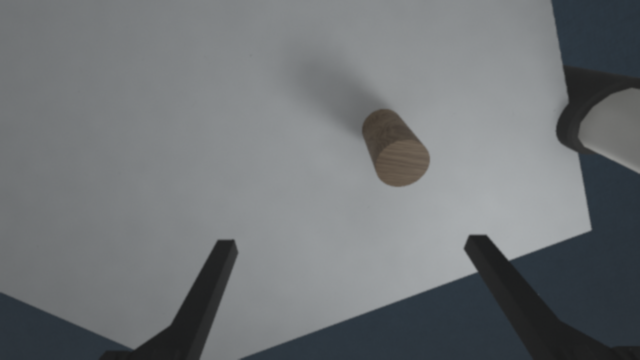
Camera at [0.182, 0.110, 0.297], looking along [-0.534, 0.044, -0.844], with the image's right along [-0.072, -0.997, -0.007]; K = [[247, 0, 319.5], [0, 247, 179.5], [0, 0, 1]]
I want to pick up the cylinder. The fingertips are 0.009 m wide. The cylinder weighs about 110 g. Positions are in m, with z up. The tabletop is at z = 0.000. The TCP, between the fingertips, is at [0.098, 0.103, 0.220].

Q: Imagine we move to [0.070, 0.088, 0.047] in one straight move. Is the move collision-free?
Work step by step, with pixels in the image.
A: Path of the gripper's tip: [350, 244] to [348, 142]
Height above the table: 0.220 m to 0.047 m
After 0.129 m, a finger hits the cylinder at [403, 158].
Answer: No

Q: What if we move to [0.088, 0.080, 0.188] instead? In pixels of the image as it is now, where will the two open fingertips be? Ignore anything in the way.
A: [296, 214] and [474, 210]

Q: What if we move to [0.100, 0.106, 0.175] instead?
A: [253, 187] and [423, 183]

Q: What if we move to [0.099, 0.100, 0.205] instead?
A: [250, 224] and [457, 219]

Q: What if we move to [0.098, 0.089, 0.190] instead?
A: [276, 203] and [464, 199]
